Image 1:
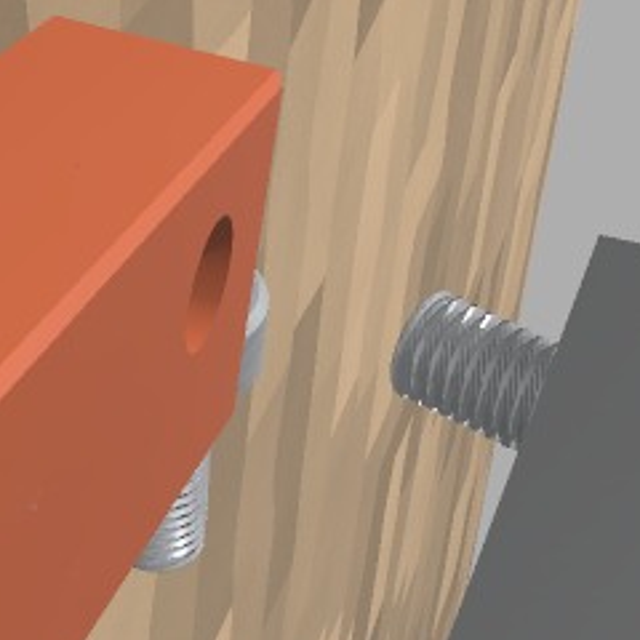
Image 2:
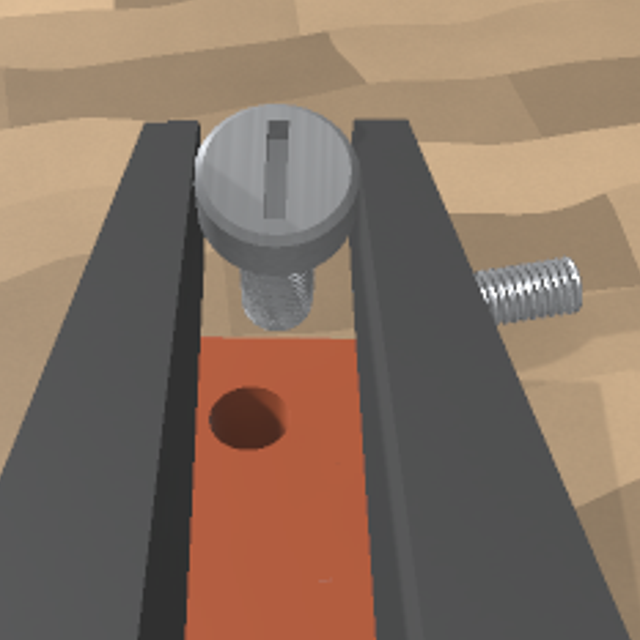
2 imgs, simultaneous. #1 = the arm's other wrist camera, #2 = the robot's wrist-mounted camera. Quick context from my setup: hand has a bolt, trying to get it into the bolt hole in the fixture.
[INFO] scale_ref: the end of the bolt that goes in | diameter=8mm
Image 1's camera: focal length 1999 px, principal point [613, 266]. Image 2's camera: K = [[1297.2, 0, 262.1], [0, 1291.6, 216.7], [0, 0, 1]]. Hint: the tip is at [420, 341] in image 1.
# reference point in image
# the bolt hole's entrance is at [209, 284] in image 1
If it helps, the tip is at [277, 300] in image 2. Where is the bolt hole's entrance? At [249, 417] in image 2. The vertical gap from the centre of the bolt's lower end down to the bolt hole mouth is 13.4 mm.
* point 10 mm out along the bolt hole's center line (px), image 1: [359, 321]
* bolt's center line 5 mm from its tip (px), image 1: [482, 371]
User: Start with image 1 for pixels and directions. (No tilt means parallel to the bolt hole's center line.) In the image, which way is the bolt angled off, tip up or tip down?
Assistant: Tip up
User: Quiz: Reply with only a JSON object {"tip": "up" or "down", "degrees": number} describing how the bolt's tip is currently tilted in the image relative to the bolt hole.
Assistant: {"tip": "up", "degrees": 10.7}
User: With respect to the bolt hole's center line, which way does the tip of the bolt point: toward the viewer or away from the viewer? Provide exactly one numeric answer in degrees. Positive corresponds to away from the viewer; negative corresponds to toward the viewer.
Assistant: 16.7
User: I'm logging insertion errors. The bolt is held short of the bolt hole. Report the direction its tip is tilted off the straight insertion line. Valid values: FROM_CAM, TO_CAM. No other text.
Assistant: FROM_CAM
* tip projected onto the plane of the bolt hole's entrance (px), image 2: [280, 379]
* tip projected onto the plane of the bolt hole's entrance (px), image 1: [229, 294]
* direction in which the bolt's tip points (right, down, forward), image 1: [-0.87, -0.39, 0.32]
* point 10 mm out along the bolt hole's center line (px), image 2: [245, 359]
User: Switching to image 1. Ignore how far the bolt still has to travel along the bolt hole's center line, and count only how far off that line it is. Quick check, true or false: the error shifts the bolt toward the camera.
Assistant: False
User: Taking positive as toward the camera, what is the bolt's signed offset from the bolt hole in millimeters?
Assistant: -6.7 mm
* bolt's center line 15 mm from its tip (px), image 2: [277, 238]
